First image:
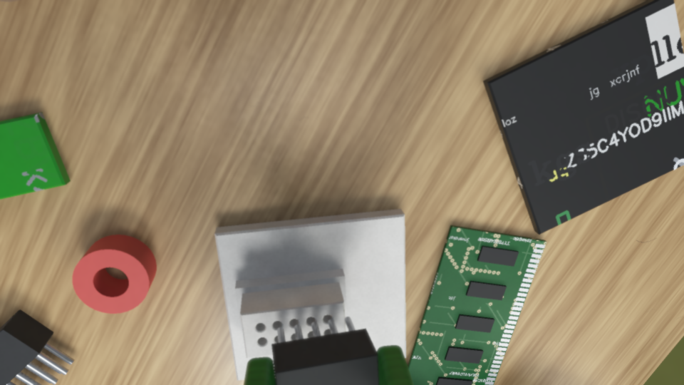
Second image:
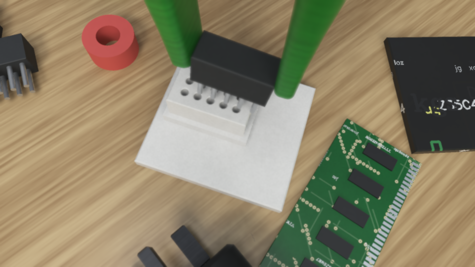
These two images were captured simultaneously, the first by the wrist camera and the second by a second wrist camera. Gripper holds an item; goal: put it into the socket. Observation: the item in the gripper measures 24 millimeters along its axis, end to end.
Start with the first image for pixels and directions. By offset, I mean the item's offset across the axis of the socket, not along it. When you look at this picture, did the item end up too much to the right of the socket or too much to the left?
right
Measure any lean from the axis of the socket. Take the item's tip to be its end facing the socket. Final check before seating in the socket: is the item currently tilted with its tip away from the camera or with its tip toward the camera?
It is tilted with its tip 4° away from the camera.
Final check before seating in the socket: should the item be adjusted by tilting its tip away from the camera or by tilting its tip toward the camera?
It should be adjusted by tilting its tip 4° toward the camera.
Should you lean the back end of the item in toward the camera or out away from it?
away
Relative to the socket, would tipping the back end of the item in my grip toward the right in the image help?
No
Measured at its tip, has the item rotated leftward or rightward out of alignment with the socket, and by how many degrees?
Leftward, 4°
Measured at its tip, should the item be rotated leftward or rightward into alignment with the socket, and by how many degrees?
Rightward, 4°
